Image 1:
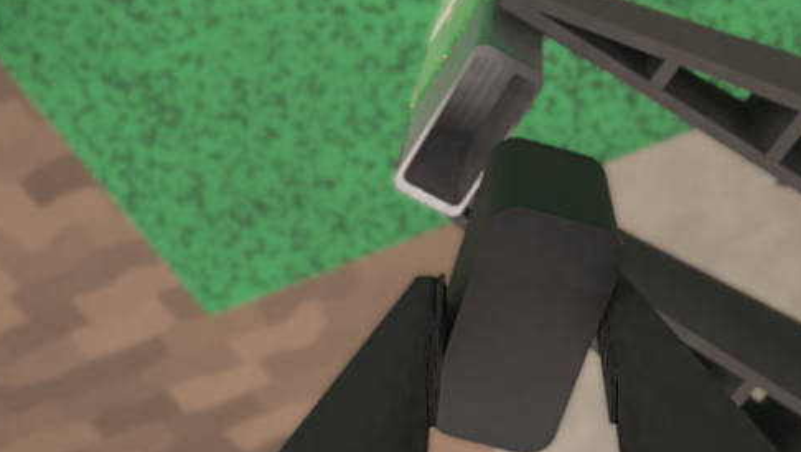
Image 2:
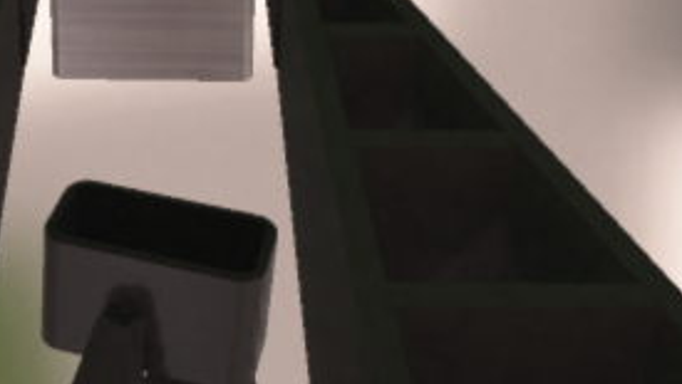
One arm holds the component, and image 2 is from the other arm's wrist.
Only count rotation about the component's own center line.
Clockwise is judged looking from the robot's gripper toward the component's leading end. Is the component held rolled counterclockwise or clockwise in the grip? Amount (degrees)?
18° clockwise
